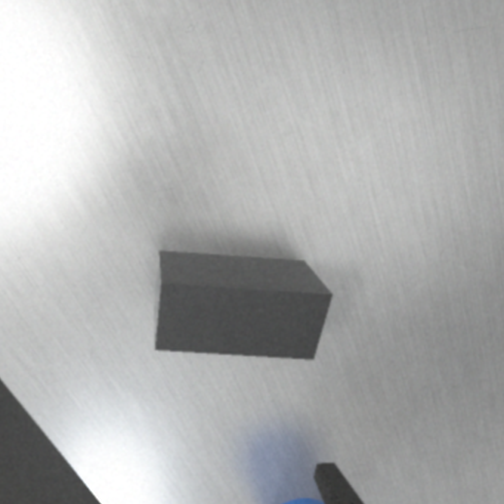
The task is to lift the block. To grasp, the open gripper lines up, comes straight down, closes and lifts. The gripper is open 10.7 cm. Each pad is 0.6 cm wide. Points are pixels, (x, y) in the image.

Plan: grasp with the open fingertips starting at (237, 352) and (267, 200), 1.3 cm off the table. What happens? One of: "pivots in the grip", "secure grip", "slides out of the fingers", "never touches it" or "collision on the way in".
secure grip
